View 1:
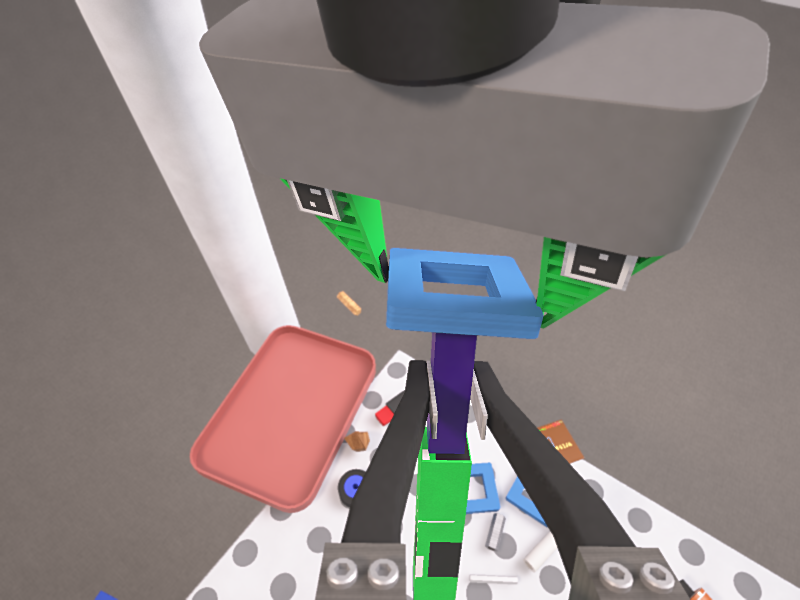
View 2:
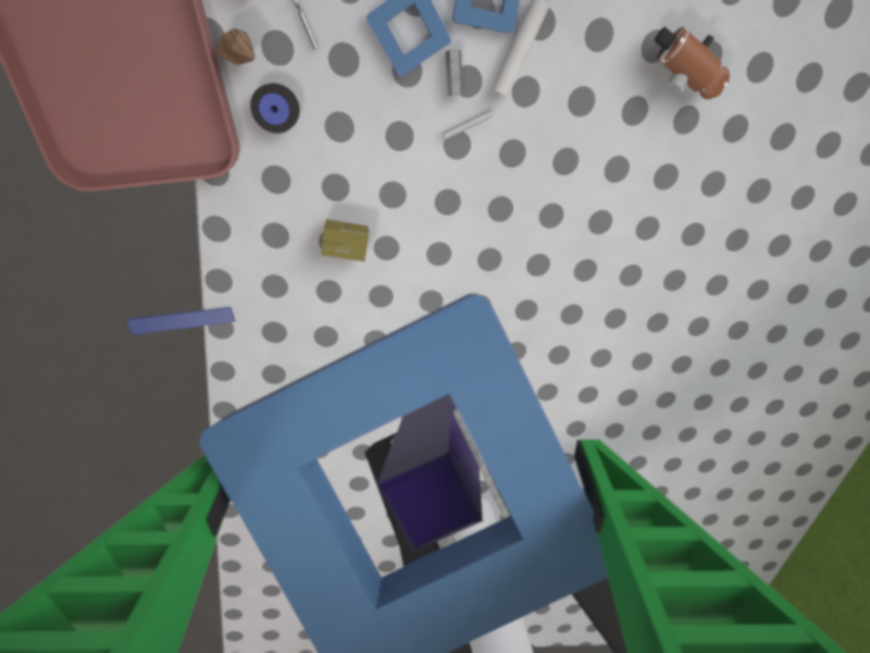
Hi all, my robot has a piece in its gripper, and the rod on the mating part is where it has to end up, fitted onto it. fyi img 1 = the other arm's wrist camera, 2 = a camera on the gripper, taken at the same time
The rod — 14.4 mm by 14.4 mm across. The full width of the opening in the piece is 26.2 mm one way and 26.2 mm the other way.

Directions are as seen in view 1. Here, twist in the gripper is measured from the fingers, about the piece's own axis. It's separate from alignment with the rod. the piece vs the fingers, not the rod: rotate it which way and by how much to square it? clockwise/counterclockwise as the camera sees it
clockwise, 26°

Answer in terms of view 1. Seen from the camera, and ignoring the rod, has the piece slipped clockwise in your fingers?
No

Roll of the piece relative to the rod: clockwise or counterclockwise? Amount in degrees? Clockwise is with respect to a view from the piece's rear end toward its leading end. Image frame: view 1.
0°

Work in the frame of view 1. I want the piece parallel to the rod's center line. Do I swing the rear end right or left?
left

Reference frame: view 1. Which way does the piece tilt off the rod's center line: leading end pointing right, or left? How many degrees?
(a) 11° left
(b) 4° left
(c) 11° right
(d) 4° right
b

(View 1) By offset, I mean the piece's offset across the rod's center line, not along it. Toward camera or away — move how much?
6.4 mm toward the camera.

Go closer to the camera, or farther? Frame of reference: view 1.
Closer.

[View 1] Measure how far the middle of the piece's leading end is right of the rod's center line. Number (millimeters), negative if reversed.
-0.4
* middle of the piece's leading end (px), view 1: [455, 299]
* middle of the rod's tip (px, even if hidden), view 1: [455, 313]
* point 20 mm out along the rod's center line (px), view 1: [459, 261]
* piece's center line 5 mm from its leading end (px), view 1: [457, 286]
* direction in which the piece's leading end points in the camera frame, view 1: [-0.08, 0.88, 0.46]
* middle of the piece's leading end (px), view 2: [414, 480]
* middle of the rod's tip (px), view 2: [429, 506]
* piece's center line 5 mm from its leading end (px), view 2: [412, 493]
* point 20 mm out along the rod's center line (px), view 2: [419, 579]
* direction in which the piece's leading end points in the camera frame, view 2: [0.00, -0.10, 1.00]
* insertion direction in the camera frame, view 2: [0.05, -0.13, 0.99]
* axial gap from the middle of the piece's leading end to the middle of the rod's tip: 2.4 mm
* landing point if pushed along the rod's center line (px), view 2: [415, 474]
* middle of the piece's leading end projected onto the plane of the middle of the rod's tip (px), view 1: [454, 304]
